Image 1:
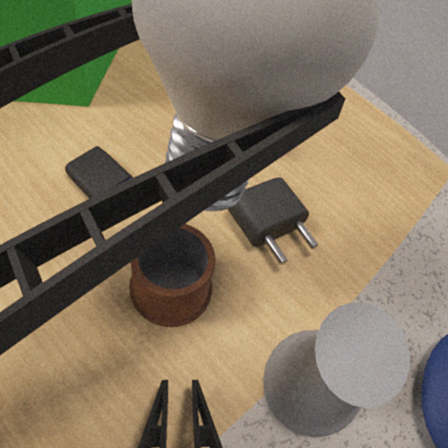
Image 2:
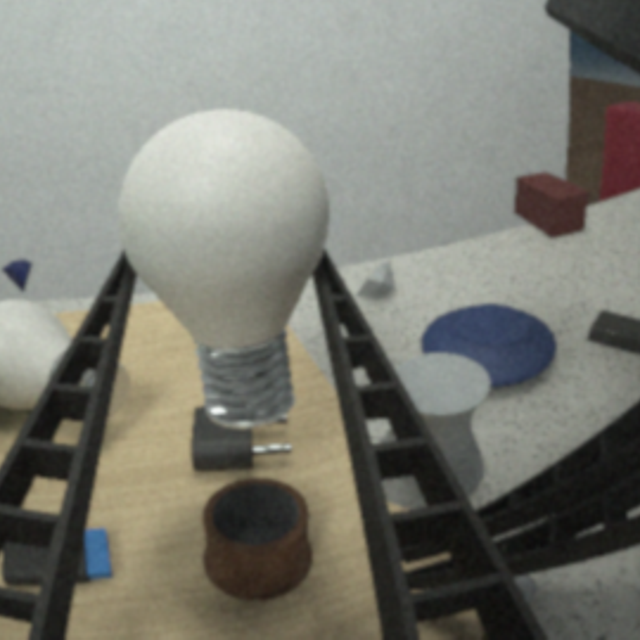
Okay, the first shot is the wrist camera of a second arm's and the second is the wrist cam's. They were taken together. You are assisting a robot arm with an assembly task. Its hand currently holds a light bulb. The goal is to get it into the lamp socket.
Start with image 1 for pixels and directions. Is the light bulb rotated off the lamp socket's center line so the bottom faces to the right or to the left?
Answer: Left
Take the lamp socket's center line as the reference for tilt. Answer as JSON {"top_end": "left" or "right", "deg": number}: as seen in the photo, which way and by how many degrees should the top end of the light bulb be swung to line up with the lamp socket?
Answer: {"top_end": "left", "deg": 6}
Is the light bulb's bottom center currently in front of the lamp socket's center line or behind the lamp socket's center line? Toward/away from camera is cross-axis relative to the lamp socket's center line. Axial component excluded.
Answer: Behind
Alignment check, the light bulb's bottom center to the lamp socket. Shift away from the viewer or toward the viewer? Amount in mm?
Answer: Toward, 5 mm
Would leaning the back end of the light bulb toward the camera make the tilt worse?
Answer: No
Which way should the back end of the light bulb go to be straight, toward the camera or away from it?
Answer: Toward the camera, by 9°.
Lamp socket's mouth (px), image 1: [173, 257]
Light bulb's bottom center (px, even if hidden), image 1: [203, 183]
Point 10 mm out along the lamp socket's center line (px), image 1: [174, 243]
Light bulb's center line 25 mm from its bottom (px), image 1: [222, 116]
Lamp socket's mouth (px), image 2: [255, 512]
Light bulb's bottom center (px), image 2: [250, 406]
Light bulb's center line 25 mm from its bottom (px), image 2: [239, 331]
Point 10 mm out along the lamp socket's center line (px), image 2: [254, 494]
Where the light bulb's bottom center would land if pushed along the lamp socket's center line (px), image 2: [255, 493]
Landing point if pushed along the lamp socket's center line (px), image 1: [192, 249]
